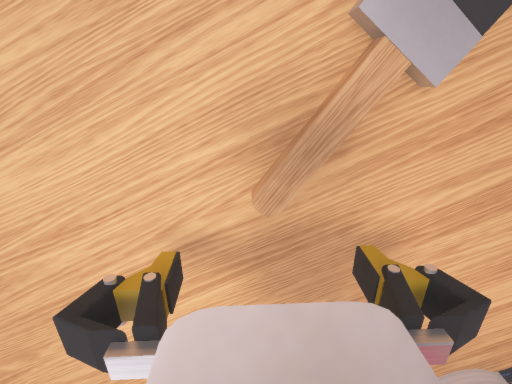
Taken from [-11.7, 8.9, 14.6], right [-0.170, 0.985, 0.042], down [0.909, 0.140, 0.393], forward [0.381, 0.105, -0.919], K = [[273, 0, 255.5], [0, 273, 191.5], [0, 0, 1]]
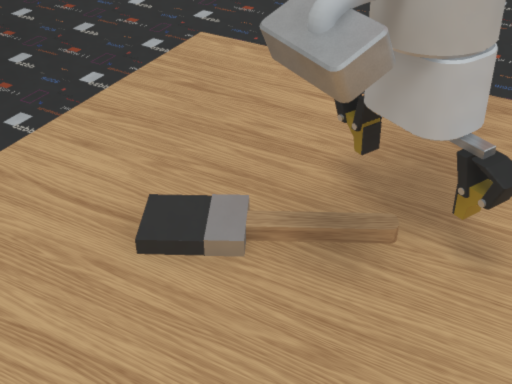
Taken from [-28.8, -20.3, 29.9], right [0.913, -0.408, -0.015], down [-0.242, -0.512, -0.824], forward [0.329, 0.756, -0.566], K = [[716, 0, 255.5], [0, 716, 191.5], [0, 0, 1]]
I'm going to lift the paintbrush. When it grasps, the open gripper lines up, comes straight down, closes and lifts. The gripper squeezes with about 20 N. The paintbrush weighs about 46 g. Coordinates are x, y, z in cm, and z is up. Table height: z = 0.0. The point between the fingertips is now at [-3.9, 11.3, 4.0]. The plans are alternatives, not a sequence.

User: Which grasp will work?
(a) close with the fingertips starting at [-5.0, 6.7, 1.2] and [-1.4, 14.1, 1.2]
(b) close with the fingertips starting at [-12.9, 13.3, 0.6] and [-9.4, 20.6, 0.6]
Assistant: (b)
